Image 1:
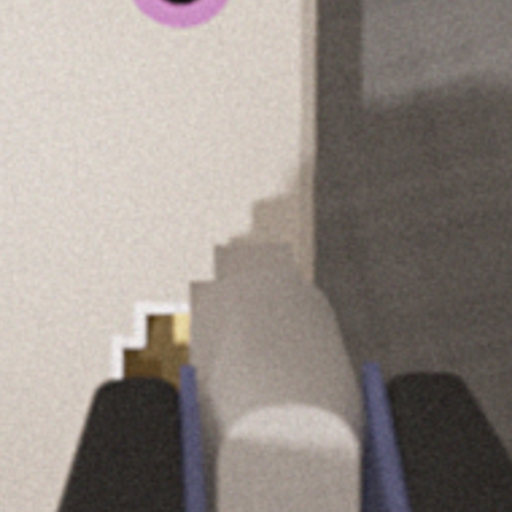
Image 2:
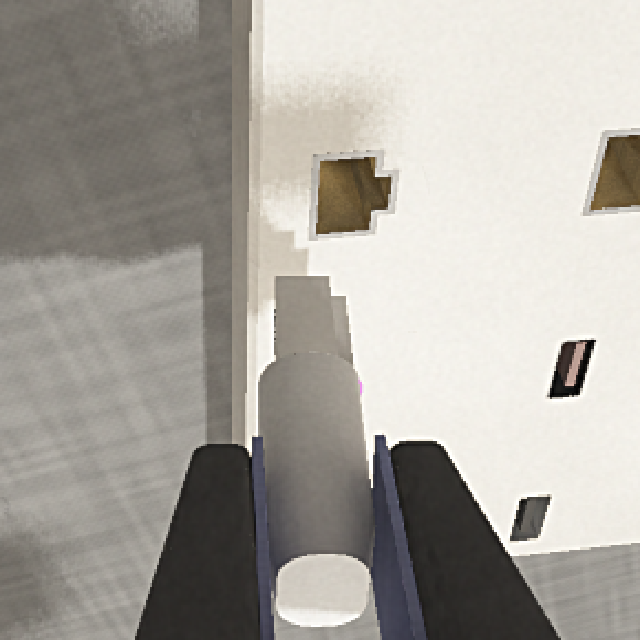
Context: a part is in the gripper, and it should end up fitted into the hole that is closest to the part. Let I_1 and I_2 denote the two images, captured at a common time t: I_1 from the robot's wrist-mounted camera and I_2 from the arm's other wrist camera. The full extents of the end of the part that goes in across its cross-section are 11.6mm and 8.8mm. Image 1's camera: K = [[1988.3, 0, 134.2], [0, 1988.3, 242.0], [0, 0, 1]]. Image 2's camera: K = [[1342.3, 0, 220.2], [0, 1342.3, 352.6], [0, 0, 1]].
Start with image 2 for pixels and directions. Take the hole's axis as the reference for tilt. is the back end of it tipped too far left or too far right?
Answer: left
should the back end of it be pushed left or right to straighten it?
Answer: right
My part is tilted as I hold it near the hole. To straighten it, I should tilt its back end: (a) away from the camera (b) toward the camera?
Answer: a
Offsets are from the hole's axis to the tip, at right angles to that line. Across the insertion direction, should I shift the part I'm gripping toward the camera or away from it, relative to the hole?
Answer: I should shift it toward the camera.
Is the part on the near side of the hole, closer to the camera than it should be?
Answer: No
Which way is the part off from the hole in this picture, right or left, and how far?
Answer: Left, 8.9 mm
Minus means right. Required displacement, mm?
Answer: -8.9 mm
